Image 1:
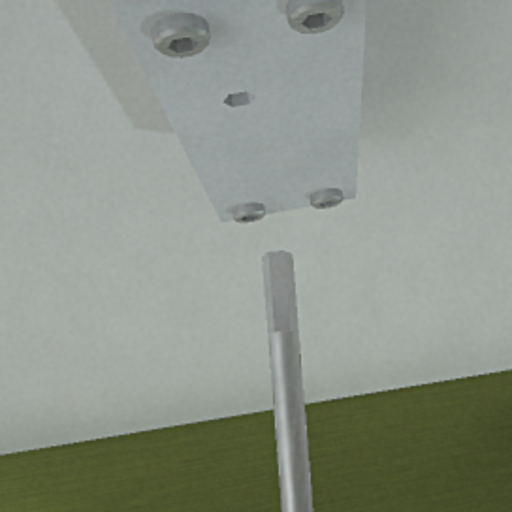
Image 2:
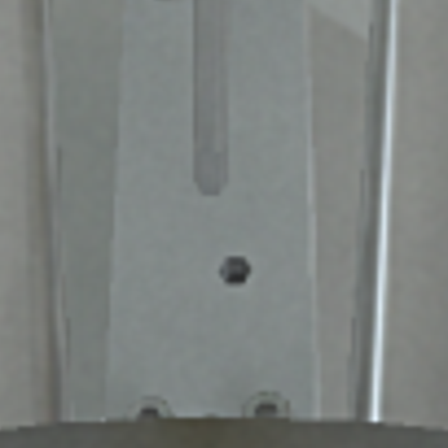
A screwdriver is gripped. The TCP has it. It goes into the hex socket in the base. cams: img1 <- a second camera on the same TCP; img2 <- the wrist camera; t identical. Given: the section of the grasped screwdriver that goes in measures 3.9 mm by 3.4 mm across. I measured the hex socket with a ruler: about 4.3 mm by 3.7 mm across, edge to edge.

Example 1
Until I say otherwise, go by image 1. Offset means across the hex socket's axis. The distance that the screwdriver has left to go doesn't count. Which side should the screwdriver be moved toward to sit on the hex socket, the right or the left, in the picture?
left

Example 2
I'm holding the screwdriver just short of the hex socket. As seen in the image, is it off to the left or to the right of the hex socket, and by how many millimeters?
To the right, 1.1 mm

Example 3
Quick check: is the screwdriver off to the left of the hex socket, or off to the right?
It's off to the right.

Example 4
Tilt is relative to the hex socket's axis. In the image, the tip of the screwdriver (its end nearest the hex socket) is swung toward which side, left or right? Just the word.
right

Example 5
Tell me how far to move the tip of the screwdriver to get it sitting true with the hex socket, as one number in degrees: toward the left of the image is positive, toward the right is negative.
6°

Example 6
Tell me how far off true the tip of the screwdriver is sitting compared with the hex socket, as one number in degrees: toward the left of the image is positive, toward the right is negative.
-6°

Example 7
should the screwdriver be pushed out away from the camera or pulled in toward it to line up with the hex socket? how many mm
pulled in toward the camera, 1.3 mm

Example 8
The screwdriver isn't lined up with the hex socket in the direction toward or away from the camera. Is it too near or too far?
Too far
